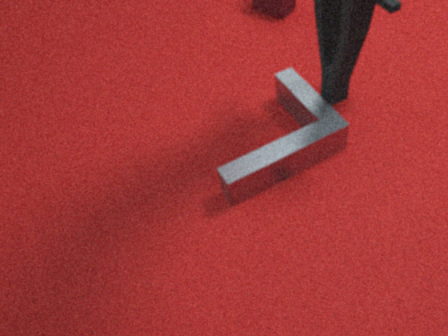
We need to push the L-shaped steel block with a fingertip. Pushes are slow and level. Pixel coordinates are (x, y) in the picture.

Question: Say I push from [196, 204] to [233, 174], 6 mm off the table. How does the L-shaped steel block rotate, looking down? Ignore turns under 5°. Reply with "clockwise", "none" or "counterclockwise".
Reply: none
